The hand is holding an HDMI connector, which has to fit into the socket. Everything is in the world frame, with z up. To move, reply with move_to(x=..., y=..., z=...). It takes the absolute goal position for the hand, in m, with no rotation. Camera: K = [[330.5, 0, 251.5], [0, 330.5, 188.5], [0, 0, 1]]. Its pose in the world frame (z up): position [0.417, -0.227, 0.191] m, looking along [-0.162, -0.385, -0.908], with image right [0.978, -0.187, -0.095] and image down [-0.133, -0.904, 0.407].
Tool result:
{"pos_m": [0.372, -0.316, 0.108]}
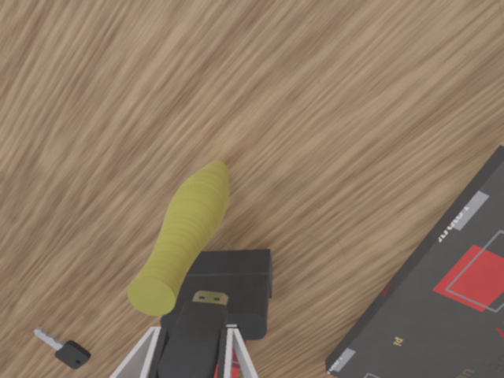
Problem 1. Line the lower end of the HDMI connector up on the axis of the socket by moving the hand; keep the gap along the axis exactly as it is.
move_to(x=0.372, y=-0.337, z=0.108)
